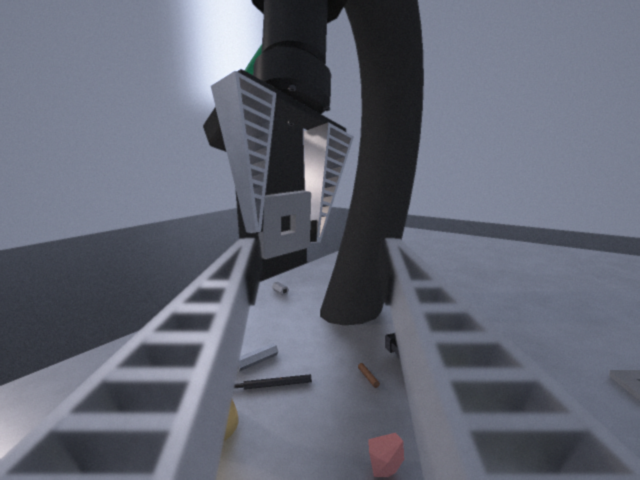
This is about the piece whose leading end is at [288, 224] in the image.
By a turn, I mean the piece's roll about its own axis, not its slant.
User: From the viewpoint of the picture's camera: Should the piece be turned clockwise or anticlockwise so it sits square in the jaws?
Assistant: Clockwise
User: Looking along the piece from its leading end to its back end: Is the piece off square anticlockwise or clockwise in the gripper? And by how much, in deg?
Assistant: Anticlockwise, 18°
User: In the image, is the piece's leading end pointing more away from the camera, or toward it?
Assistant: Toward
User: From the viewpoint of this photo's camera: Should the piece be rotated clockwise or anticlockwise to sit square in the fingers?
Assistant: Clockwise
